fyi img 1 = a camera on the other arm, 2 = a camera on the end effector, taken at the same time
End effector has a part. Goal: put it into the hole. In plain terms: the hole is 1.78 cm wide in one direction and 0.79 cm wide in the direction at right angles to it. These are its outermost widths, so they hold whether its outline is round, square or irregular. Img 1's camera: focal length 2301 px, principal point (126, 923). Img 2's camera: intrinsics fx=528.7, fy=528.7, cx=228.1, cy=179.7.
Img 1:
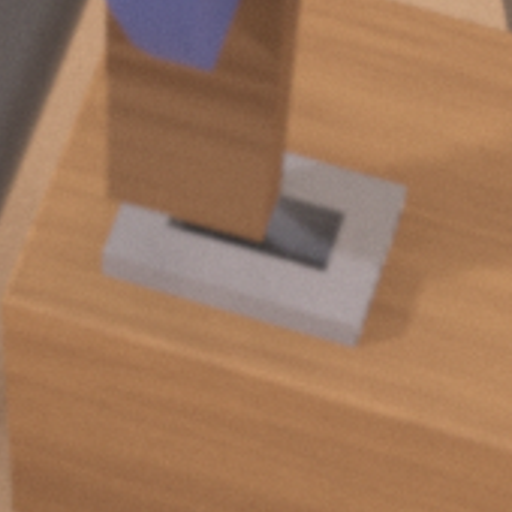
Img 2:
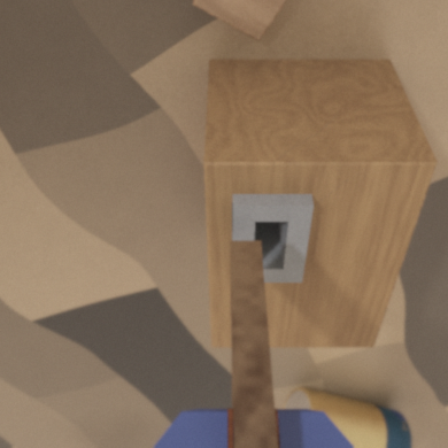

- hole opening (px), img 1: (256, 219)
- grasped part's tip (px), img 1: (194, 195)
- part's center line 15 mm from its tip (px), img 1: (198, 96)
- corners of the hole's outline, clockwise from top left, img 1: (188, 167), (346, 212), (325, 272), (165, 226)
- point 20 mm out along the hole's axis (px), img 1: (270, 95)
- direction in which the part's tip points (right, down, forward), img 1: [0.00, 0.34, 0.94]
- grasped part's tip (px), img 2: (244, 265)
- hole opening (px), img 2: (269, 246)
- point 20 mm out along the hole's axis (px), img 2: (275, 316)
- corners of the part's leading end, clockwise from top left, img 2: (230, 240), (261, 239), (258, 288), (230, 288)
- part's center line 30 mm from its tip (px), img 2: (250, 392)
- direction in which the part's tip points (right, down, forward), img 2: [-0.01, -0.65, 0.76]
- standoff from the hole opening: 10 mm
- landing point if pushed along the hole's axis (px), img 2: (243, 231)
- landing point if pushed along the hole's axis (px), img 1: (189, 254)
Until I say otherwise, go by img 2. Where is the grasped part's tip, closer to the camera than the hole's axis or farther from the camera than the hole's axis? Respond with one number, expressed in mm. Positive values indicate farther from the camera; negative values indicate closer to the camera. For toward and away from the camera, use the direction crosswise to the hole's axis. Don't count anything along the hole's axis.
-6
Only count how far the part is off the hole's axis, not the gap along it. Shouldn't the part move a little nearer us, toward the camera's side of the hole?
No
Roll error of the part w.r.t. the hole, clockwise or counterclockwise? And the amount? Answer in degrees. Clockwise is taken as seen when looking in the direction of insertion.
0°
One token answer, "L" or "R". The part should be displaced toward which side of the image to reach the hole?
R
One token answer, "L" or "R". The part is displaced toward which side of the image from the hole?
L
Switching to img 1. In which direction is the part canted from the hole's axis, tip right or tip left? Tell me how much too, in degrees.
right, 1°
